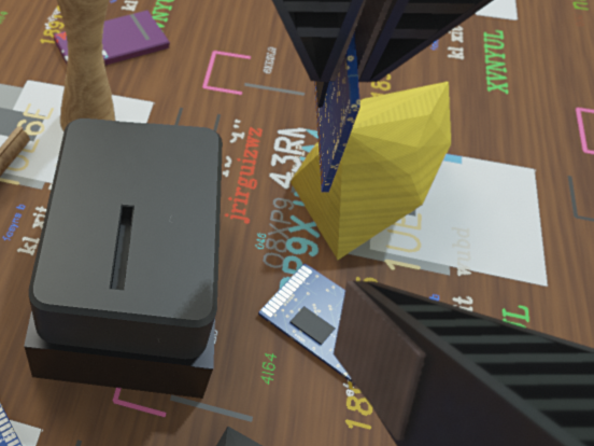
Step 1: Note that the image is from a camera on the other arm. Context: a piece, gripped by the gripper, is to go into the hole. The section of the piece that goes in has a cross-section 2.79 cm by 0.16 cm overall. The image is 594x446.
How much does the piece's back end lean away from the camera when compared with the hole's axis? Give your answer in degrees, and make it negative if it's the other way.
-20
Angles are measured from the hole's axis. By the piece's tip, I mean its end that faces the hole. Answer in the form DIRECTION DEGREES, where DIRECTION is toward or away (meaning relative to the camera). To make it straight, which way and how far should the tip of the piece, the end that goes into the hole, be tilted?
toward 20
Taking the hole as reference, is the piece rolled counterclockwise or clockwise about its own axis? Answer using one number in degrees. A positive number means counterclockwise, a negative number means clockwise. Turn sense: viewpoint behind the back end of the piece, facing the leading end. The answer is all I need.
4
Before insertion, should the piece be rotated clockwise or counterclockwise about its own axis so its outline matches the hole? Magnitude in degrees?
clockwise, 4 deg
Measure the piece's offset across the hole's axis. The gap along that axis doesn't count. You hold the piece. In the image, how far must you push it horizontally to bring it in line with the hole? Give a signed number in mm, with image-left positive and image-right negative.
+43 mm
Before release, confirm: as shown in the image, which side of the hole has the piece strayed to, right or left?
Right
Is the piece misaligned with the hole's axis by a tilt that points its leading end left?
no
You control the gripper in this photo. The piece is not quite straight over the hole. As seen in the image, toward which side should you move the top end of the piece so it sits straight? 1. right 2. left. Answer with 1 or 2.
1
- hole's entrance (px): (122, 245)
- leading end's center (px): (321, 135)
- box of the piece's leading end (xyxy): [314, 81, 328, 192]
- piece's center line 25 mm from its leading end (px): (337, 76)
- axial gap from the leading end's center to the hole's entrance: 0.044 m
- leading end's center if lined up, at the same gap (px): (125, 135)
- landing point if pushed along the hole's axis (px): (277, 247)
